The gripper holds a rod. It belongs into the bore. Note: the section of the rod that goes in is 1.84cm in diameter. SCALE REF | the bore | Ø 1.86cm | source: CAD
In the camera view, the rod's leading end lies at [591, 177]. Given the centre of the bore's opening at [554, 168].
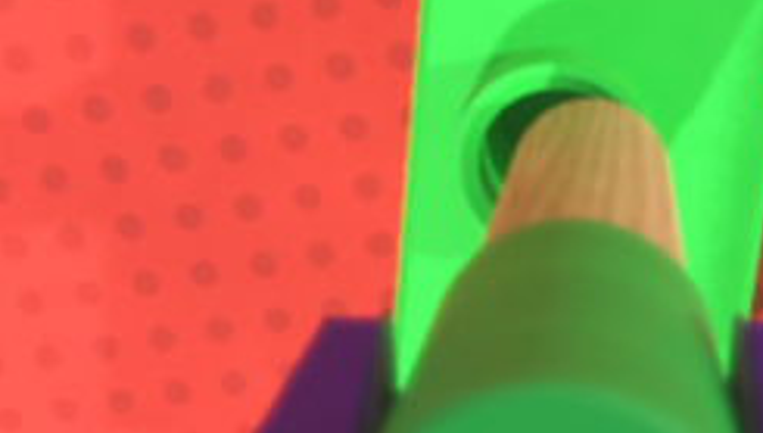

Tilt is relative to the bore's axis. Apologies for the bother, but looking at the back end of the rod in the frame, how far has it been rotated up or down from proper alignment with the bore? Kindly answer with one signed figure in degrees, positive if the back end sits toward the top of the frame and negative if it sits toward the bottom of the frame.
+3.3°

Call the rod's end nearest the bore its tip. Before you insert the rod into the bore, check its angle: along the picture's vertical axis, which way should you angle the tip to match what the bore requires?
Up

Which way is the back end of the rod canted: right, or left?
It's canted left.

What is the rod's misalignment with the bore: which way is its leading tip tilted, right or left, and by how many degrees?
Right, 1.9 degrees
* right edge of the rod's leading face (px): [669, 178]
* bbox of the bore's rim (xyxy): [476, 91, 631, 241]
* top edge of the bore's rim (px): [554, 91]
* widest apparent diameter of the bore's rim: 155 px
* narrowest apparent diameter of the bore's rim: 149 px
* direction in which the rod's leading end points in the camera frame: [0.03, -0.27, 0.96]
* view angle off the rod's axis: 11.6°
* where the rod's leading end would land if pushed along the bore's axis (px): [590, 166]
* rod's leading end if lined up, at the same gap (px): [553, 179]
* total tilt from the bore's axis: 3.8°
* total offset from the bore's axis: 4.3 mm
